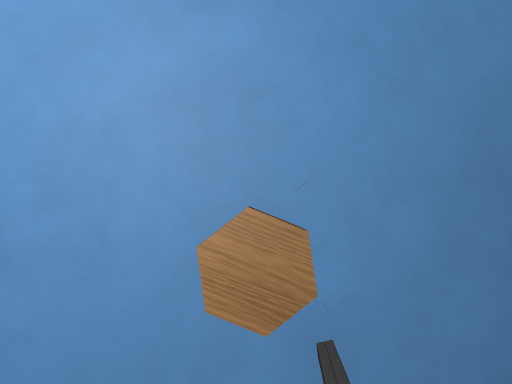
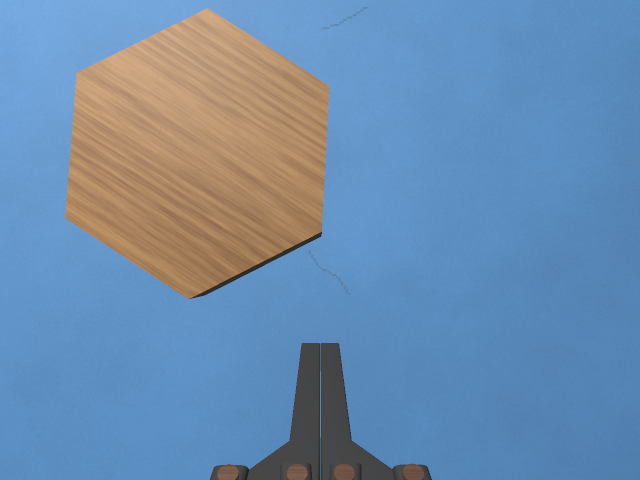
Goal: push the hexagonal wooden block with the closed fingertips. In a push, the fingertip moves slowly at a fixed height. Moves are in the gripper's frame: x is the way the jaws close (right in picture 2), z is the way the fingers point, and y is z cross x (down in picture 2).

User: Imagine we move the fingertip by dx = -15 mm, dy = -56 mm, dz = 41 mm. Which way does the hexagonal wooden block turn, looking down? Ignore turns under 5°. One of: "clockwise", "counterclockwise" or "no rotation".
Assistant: counterclockwise
